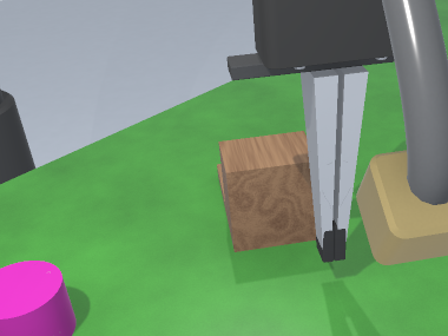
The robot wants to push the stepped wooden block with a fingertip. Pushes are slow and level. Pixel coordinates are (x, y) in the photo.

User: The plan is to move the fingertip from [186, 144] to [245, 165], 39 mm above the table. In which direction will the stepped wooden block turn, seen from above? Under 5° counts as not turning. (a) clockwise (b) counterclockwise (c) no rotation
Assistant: b
